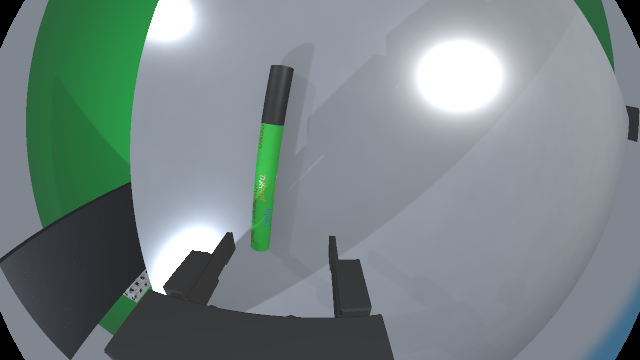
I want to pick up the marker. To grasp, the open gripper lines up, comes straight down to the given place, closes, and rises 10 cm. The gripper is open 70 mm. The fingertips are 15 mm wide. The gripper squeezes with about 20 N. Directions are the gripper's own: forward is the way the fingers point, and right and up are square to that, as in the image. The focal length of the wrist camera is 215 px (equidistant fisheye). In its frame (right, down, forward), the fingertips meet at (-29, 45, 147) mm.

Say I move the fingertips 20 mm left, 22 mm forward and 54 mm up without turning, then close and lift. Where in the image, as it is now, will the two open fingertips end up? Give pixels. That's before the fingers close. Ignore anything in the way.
(212, 163) and (300, 162)

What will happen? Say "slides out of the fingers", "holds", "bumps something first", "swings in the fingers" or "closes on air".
holds

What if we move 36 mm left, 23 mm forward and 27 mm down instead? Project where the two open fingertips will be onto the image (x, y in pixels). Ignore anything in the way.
(213, 248) and (285, 254)

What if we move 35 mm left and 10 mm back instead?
(189, 242) and (277, 251)

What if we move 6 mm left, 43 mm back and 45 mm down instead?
(221, 321) and (319, 331)

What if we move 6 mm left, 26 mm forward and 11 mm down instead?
(239, 235) and (319, 238)

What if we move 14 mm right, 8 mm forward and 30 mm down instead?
(259, 266) and (344, 268)

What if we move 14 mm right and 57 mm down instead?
(261, 295) and (342, 297)

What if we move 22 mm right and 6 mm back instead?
(260, 246) and (361, 248)
